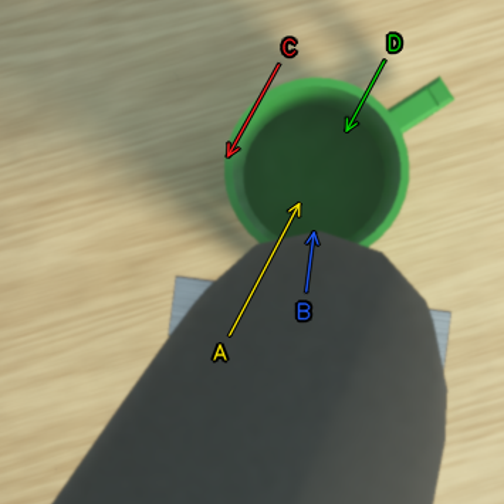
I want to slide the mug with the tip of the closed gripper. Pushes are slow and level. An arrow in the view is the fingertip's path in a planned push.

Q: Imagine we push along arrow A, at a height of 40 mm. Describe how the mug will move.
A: It slides along with almost no turn.
